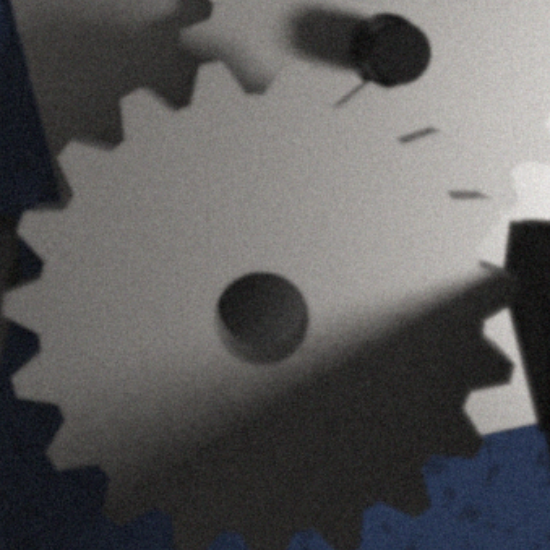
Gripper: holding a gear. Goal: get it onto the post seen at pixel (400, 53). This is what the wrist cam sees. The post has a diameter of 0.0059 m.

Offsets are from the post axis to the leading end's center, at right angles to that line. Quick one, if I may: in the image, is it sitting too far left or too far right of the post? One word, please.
left

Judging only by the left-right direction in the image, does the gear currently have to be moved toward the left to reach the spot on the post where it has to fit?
No

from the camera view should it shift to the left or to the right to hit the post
to the right

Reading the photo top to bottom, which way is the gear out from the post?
Toward the bottom

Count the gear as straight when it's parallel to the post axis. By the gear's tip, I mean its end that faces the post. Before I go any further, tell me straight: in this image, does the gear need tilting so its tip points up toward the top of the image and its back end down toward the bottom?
Yes

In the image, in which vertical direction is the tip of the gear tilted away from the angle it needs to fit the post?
Down
